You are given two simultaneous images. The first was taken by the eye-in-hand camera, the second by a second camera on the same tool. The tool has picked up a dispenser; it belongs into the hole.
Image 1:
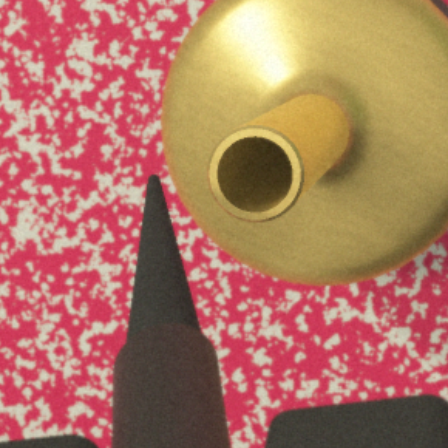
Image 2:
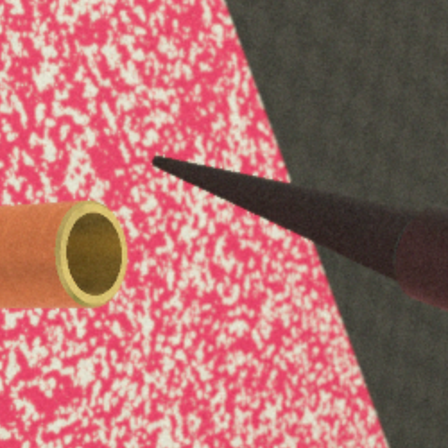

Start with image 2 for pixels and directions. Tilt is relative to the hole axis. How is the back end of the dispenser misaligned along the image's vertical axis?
Tilted down
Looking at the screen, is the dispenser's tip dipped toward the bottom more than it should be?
No
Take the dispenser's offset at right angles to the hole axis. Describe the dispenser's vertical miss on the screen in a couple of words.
Too far up
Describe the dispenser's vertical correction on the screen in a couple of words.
Move it down
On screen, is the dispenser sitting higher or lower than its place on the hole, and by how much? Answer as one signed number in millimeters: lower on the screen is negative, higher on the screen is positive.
+9.5 mm
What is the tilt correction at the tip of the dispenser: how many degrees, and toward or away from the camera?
17° toward the camera
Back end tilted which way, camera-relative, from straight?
Toward the camera.
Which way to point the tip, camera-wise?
Toward the camera.
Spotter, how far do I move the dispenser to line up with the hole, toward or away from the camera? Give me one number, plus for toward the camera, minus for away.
+2.8 mm
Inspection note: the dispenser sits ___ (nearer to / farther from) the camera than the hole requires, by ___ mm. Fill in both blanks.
Farther from, 2.8 mm
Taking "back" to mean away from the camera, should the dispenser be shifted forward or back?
forward
